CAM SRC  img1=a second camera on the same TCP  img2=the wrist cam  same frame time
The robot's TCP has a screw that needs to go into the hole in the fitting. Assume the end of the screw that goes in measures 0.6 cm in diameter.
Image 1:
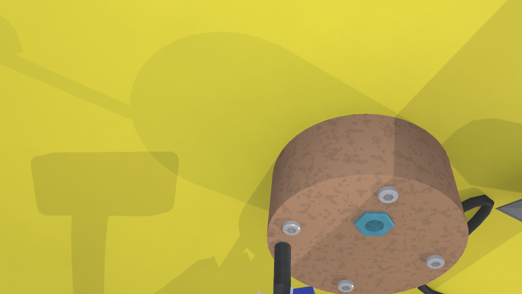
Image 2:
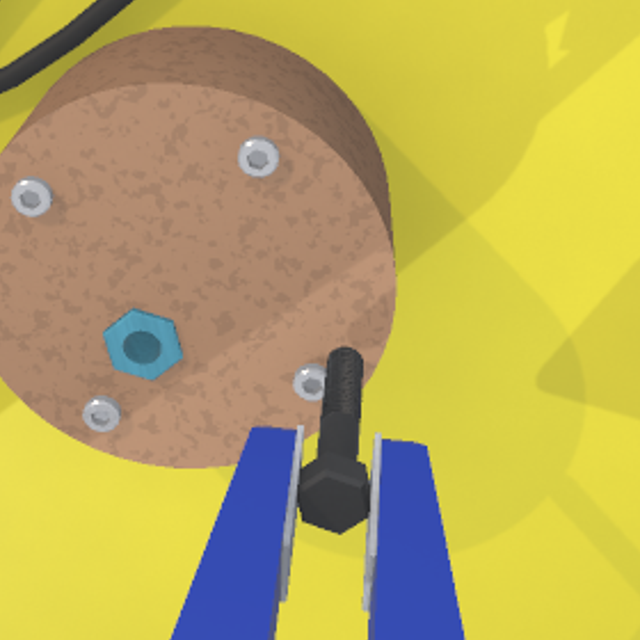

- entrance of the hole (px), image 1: (374, 226)
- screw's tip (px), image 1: (282, 246)
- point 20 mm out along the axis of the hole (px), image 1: (380, 277)
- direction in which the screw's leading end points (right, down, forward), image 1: [0.04, -0.66, 0.75]
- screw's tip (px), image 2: (345, 361)
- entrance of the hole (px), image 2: (142, 347)
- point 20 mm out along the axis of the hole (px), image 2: (118, 424)
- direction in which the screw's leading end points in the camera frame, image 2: [0.09, -0.36, 0.93]
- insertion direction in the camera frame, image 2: [0.04, -0.36, 0.93]
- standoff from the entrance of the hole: 2.1 mm
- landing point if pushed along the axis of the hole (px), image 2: (345, 353)
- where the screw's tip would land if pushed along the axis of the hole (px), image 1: (283, 241)

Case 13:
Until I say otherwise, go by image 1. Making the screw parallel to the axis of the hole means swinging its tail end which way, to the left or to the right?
left

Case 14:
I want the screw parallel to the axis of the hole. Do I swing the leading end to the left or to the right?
right

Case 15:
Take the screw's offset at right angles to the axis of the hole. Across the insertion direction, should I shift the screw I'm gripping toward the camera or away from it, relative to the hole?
I should shift it toward the camera.

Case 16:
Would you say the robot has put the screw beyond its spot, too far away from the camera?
Yes
